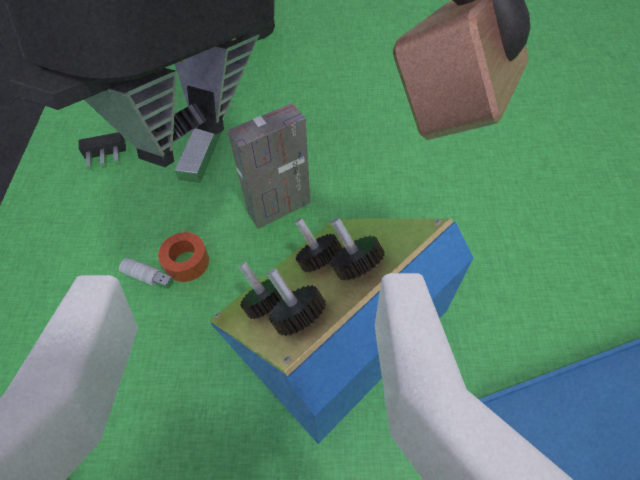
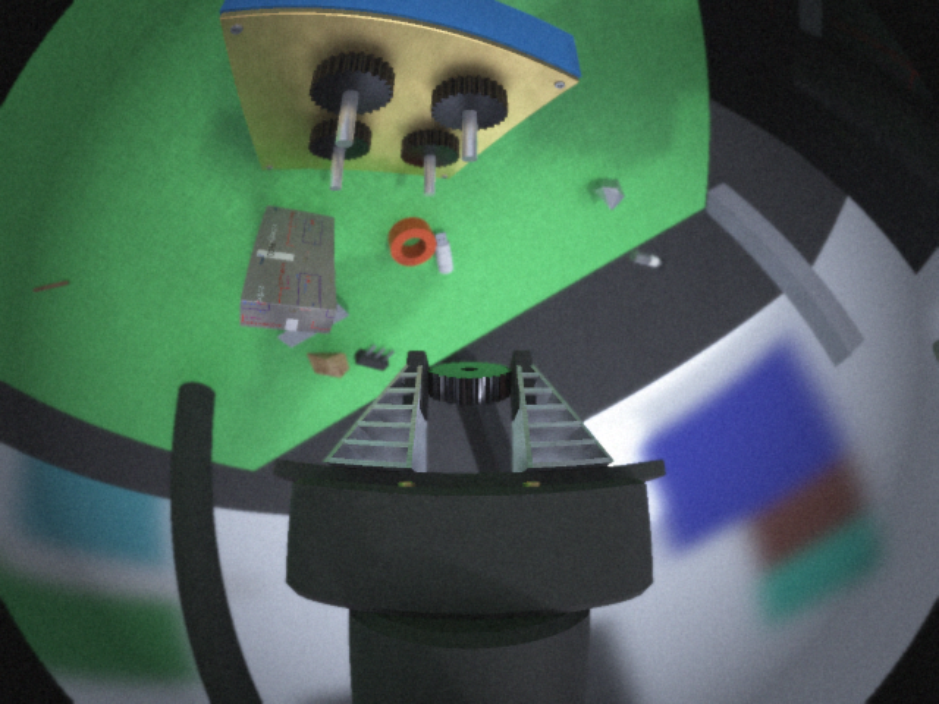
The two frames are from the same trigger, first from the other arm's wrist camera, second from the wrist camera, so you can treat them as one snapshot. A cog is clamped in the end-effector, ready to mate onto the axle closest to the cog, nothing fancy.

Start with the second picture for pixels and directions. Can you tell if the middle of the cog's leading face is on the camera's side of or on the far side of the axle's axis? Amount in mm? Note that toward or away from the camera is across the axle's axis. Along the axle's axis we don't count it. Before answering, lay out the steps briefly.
The second picture: leading end at [469, 369], axle at [469, 159]
The first picture: leading end at [180, 137], axle at [271, 271]
Let g be the gap along the axis, d the offset away from the second picture's camera, and s the offset to the right in the second picture
s ≈ 0.0 mm
In the second picture it looks 74.2 mm out along the axis: 0.9 g + 0.43 d = 74.2
In the first picture it looks 0.1 mm across the axis (right is positive): -0.65 d - 0.76 s = 0.1
Solving: g = 82.5 mm, d = -0.2 mm
Final answer: camera's side, 0.2 mm
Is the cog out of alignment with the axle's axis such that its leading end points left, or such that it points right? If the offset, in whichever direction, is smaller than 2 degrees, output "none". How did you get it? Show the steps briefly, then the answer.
Leading end at [469, 369]
10 mm back along its center line: [469, 394]
If it were straight, that would be at [469, 394]
The difference has a component of 0.0 px right
At about 2.6 px/mm, that's 0.0 / 2.6 = 0.0 mm
Its rear end leans asin(0.0 / 10) = 0° that way
Final answer: none
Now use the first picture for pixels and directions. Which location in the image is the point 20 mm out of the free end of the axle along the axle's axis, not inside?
[250, 241]
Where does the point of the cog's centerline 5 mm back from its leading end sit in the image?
[174, 128]
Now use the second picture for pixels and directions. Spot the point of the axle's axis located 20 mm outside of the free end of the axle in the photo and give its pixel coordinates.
[469, 205]
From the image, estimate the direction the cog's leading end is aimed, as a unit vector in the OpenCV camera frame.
[0.00, -0.99, -0.15]
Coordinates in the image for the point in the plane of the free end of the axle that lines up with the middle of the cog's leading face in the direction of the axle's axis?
[469, 158]
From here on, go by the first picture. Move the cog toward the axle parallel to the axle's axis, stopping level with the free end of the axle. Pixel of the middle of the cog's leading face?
[271, 271]
